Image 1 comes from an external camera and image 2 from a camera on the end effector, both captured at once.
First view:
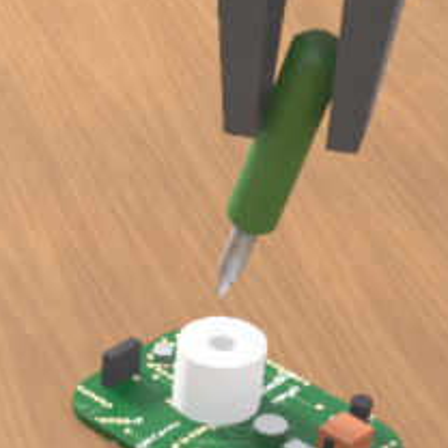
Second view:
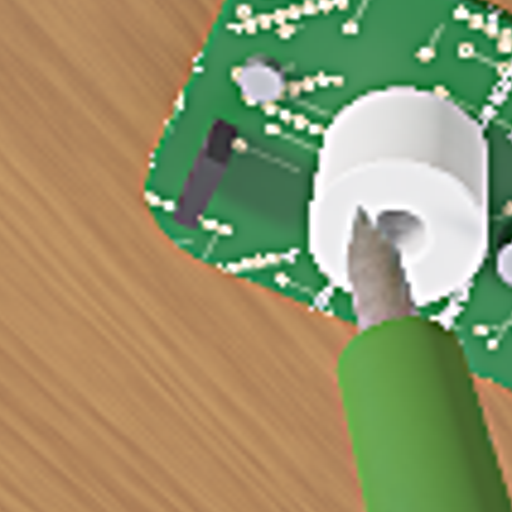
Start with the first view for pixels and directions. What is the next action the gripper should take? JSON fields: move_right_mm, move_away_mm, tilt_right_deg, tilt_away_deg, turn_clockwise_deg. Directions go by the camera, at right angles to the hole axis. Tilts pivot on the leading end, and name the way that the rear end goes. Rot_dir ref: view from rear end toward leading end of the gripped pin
{"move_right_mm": 2.0, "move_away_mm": -8.6, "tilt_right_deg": -13, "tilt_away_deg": 7, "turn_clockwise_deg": 0}
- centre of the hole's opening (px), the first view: (222, 341)
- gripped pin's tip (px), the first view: (219, 296)
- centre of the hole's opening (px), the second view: (397, 238)
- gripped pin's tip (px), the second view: (359, 209)
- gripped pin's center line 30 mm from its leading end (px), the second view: (414, 415)
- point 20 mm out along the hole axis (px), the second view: (386, 353)
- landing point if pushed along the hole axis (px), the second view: (363, 177)
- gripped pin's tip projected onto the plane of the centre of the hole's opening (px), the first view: (216, 319)
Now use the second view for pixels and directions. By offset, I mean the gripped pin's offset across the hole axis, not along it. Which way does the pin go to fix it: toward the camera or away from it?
Away from the camera, 7.6 mm.
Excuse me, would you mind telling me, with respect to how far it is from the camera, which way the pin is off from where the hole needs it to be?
Too near the camera
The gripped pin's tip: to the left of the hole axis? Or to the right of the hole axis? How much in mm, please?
left, 4.5 mm
